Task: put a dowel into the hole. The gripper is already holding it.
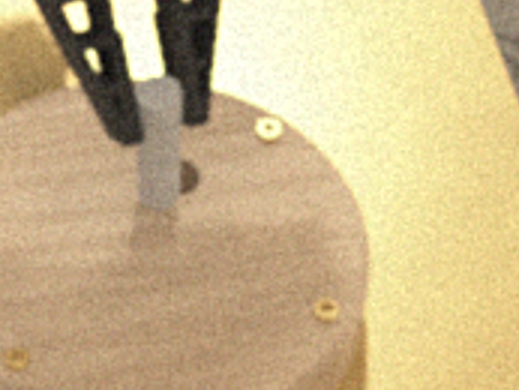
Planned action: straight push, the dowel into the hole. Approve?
No. Swing the dowel's rear end 3 degrees to the right, pivoting on its tip. Shift the dowel 4.0 mm to the right and 8.4 mm further from the camera. Then guide it straight in.
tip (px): (158, 192)
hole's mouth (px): (176, 176)
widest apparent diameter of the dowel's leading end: 43 px
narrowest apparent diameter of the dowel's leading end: 34 px
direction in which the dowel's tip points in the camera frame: [0.05, 0.51, 0.86]
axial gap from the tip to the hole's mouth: 3.5 mm
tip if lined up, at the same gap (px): (177, 167)
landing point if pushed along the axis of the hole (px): (157, 202)
